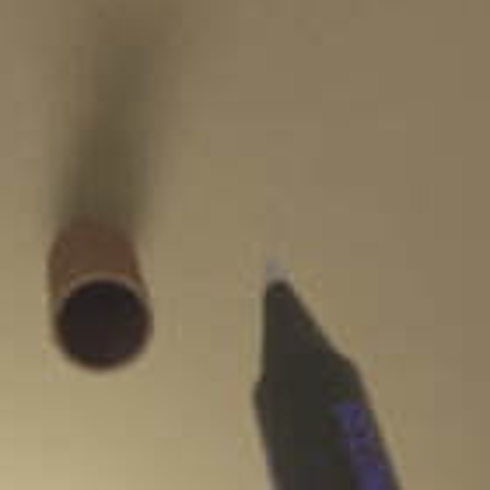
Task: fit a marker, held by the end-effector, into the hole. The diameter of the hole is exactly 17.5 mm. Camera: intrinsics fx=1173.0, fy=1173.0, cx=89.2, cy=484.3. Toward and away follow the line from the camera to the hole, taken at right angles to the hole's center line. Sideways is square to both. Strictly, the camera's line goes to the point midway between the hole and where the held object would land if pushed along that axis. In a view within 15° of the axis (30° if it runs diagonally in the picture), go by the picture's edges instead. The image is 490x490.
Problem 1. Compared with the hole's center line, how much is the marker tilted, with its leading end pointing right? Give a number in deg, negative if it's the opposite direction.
+6
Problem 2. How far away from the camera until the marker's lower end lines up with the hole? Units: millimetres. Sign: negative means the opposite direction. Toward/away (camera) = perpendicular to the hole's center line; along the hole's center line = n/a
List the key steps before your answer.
Leading end at (269, 263), hole at (102, 324)
Gap along the axis ≈ 28.8 mm
Pushed straight in, it lands at (241, 221)
Its miss has a component of 43.1 px toward the camera
Scale that way ≈ 5.16 px/mm
Offset = 43.1 / 5.16 = 8.4 mm
Answer: +8.4
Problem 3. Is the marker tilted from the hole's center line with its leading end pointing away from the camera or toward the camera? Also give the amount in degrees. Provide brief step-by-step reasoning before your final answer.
If it were straight, the marker would be seen about 19° from end-on
It's seen about 33° from end-on
Its rear end leans 33 - 19 = 14° away from the camera, so its leading end points toward the camera
Answer: Toward, 14 degrees
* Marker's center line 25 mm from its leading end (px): (295, 353)
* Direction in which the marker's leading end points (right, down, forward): [-0.04, -0.67, 0.74]
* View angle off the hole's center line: 18 degrees
